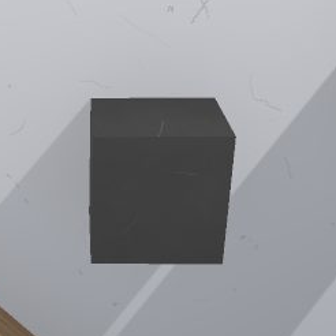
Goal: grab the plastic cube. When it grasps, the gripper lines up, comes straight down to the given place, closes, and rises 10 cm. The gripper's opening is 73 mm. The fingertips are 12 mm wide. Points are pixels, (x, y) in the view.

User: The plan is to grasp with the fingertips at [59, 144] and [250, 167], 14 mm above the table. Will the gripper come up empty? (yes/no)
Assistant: no
